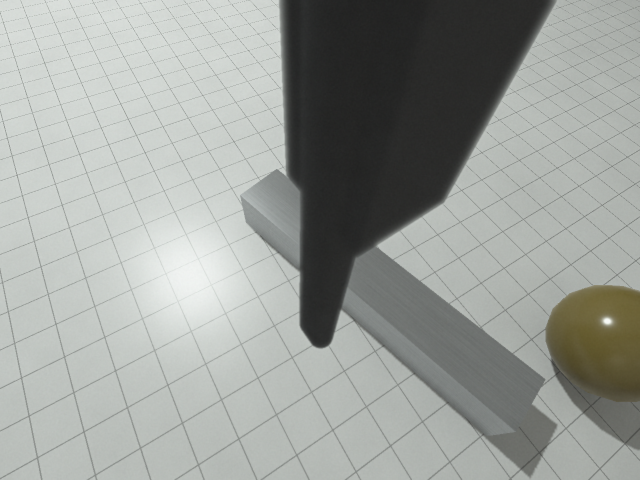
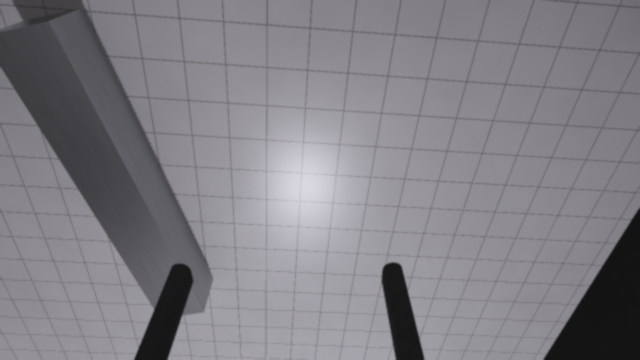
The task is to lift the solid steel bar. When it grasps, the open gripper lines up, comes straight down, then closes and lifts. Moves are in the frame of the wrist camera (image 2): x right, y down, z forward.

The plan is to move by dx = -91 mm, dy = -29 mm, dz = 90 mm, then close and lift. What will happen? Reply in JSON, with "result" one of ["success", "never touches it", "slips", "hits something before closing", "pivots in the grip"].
{"result": "success"}

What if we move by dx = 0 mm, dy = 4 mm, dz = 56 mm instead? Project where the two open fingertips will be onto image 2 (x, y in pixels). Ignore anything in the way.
(229, 255) and (363, 255)

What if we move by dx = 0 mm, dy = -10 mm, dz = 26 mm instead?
(212, 235) and (372, 234)
